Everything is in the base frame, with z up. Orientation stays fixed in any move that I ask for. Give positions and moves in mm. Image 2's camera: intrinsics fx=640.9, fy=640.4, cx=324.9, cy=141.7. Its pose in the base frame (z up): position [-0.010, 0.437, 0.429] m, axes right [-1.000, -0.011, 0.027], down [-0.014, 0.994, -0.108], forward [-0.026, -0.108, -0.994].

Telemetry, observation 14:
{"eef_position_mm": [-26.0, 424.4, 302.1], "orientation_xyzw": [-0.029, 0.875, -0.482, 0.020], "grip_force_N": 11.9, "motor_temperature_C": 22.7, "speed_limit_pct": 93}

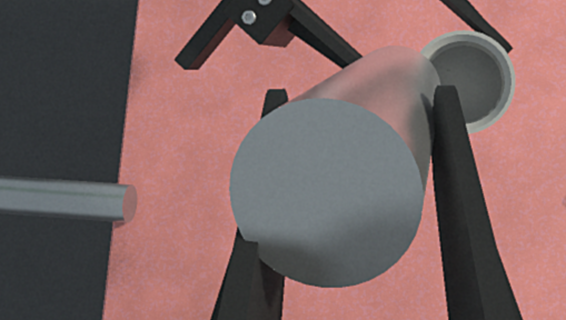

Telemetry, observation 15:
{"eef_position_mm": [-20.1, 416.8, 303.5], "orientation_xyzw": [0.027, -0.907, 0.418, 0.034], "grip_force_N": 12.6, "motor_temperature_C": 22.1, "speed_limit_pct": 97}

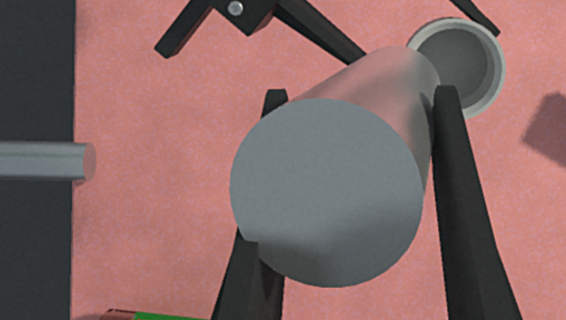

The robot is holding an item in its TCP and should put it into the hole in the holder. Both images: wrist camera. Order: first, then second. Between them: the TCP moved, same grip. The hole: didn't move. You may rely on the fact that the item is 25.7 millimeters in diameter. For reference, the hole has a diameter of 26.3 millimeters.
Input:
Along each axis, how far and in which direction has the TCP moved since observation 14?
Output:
[5.9, -7.6, 1.4]

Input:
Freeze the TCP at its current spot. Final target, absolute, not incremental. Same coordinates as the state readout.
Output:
[-20.1, 416.8, 303.5]
